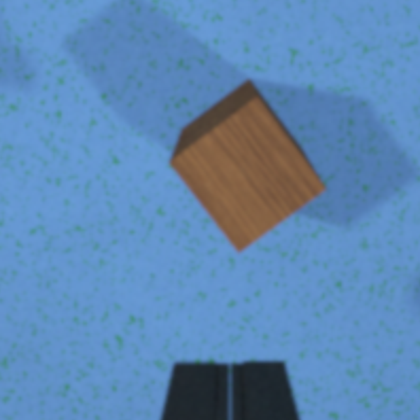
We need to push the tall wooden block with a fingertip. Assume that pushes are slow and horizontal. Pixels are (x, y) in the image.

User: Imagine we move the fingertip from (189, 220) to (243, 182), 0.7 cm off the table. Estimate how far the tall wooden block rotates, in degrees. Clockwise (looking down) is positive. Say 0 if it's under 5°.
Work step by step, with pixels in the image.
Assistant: In the image, it goes mostly right.
The center of mass is at (244, 154). Projected to the push's height, it's at (242, 141).
The push's line passes below the center of mass.
Pushing right, below the center of mass, turns it counterclockwise.
Answer: -41
